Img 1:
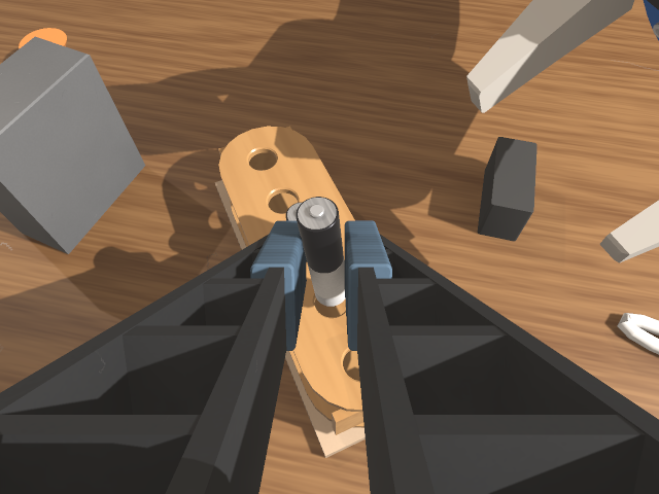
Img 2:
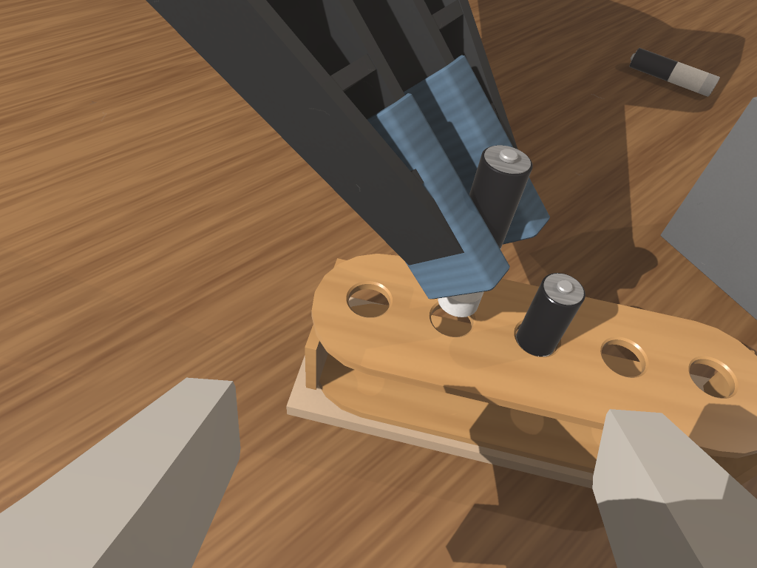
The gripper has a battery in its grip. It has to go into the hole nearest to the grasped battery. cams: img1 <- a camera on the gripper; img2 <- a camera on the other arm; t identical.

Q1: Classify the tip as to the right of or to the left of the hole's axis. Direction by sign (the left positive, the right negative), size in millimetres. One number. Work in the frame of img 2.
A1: 0.0

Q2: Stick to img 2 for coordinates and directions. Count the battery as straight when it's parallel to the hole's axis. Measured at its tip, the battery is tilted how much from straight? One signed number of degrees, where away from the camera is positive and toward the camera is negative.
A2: -4°

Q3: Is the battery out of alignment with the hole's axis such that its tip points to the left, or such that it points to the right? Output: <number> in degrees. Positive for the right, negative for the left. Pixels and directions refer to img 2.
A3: -1
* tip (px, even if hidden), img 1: (331, 291)
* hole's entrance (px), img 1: (331, 300)
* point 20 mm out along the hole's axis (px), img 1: (330, 272)
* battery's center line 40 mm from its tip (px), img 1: (318, 222)
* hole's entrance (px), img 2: (452, 317)
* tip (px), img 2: (457, 302)
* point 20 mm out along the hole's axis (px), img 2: (468, 268)
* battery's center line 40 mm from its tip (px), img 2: (502, 175)
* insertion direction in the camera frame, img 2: [-0.09, 0.63, 0.77]
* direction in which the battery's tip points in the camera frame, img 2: [-0.13, 0.68, 0.72]
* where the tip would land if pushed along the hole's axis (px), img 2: (452, 317)
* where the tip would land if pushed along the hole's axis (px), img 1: (331, 300)

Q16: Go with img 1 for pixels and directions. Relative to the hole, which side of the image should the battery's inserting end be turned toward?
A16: Left

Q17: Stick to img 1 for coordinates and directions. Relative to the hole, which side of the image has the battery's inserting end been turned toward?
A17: Right
